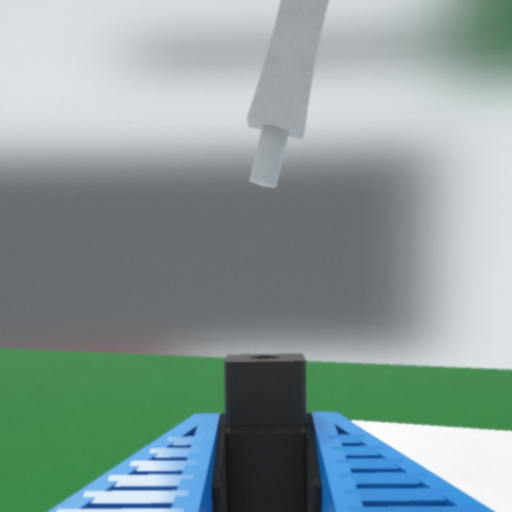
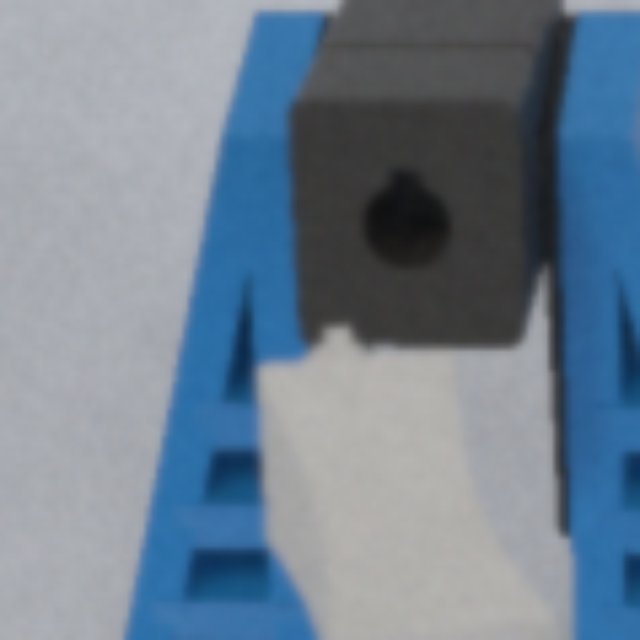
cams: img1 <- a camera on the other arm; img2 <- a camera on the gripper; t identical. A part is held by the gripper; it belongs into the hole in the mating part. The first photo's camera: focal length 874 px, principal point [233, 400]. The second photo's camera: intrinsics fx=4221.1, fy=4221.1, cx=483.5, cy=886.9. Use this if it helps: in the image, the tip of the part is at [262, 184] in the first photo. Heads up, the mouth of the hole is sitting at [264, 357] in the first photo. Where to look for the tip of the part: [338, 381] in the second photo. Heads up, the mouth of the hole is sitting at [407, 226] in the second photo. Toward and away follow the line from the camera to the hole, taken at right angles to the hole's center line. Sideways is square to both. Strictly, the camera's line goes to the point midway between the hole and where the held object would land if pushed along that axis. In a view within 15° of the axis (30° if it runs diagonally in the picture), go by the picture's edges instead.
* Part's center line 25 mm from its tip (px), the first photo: [302, 9]
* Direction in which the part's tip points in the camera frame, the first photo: [-0.23, 0.96, 0.14]
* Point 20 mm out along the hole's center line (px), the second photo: [355, 364]
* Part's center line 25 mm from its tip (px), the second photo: [407, 597]
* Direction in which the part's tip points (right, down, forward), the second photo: [-0.14, -0.45, 0.88]
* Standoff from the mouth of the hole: 25 mm
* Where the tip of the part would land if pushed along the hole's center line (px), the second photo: [406, 204]
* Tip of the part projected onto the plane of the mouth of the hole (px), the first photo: [265, 356]
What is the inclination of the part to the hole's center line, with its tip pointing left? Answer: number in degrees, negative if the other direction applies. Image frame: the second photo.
13
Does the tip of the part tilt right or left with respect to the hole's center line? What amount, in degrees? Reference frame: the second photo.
Left, 13°
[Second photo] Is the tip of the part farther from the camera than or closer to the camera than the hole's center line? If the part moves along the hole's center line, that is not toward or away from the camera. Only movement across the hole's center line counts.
Closer
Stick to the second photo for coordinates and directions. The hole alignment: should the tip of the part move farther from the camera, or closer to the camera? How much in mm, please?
Farther, 1 mm
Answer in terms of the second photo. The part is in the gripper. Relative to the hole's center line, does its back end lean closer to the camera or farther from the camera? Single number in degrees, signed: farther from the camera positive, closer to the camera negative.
-5
